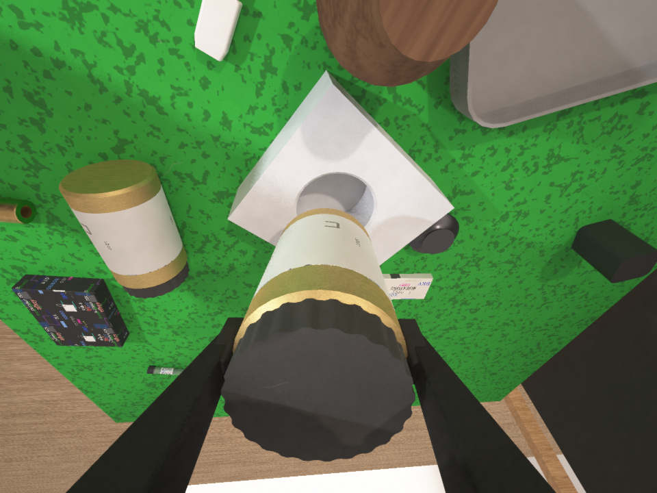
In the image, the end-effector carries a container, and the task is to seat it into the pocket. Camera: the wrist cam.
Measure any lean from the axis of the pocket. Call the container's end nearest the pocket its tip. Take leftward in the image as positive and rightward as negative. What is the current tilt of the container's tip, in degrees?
-2.9°
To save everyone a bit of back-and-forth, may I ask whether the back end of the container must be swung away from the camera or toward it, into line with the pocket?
Away
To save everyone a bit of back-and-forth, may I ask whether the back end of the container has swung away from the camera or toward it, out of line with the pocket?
Toward
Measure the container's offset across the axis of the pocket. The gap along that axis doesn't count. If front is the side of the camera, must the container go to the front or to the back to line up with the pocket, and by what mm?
To the back, 1.6 mm.
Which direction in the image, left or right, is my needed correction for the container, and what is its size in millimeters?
Right, 10.9 mm
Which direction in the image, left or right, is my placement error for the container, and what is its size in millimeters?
Left, 10.9 mm
